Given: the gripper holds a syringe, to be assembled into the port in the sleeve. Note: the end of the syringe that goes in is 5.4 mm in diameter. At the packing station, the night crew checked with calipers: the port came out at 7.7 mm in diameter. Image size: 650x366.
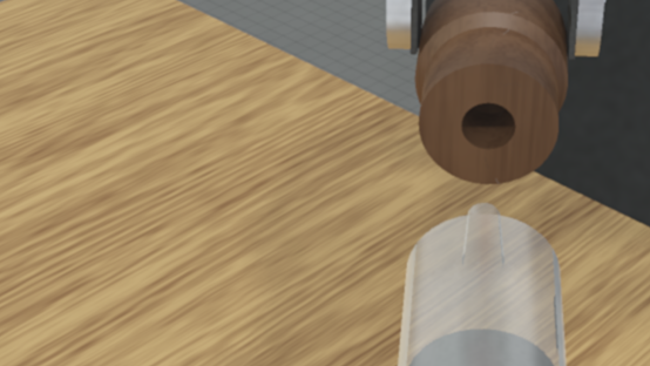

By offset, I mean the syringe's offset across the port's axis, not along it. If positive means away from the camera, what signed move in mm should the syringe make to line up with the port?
-4.5 mm

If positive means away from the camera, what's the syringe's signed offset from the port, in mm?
+4.5 mm

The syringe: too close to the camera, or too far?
Too far

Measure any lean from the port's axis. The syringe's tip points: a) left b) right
a

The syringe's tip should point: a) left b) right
b
